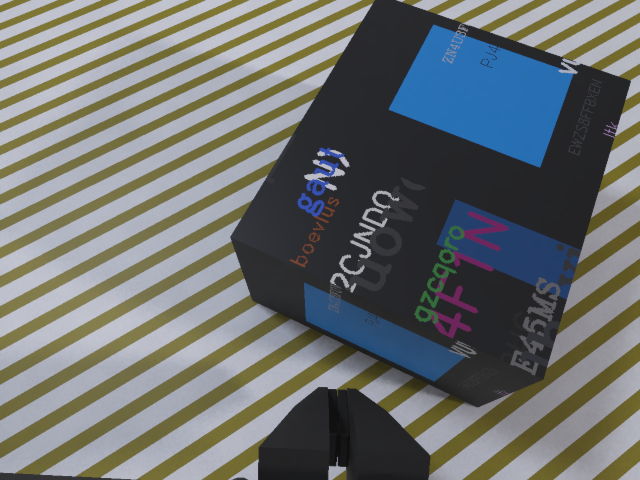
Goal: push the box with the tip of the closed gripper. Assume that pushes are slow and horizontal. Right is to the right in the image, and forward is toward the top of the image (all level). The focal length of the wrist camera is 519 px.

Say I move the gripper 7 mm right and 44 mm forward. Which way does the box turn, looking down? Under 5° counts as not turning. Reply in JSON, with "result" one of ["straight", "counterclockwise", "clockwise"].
{"result": "clockwise"}
